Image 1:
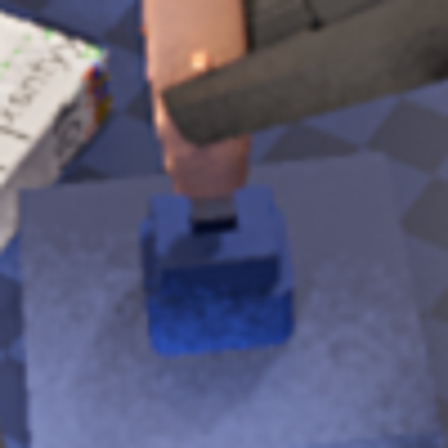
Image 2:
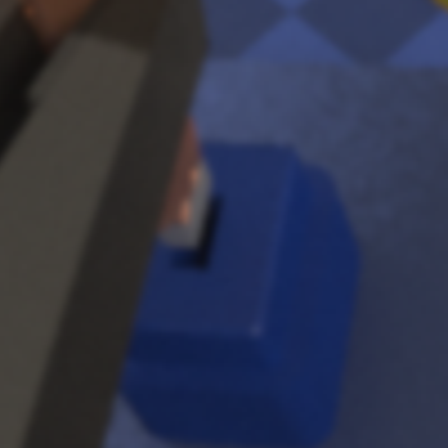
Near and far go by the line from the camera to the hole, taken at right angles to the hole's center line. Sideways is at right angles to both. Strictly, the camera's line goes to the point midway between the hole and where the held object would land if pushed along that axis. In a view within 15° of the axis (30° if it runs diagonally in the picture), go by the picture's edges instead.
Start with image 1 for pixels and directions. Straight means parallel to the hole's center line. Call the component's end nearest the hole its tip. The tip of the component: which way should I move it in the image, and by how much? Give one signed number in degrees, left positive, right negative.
2°
